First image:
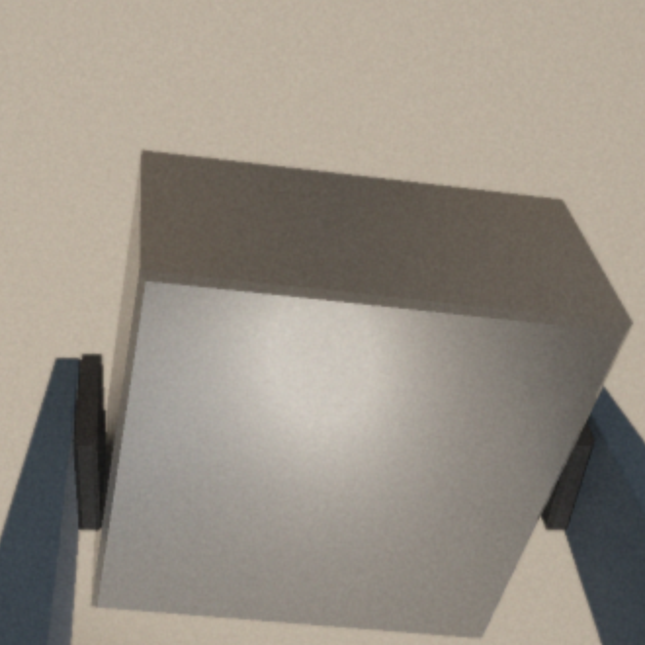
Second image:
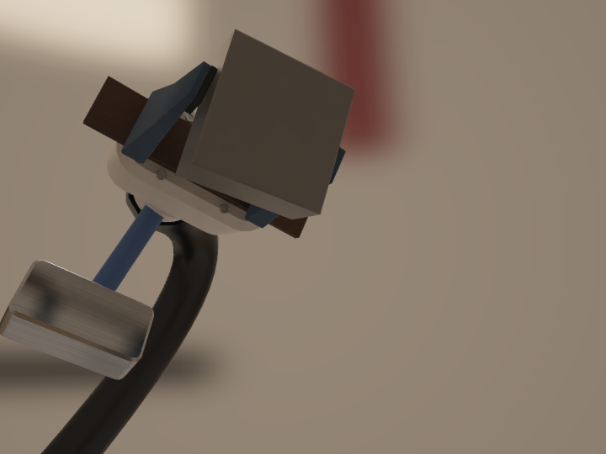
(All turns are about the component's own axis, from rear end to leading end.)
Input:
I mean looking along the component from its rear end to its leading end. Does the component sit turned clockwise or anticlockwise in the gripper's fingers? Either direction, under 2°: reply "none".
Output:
clockwise
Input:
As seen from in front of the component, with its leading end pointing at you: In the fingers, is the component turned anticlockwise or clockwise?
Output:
anticlockwise
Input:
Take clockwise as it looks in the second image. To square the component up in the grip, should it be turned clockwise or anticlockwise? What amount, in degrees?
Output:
clockwise, 8°
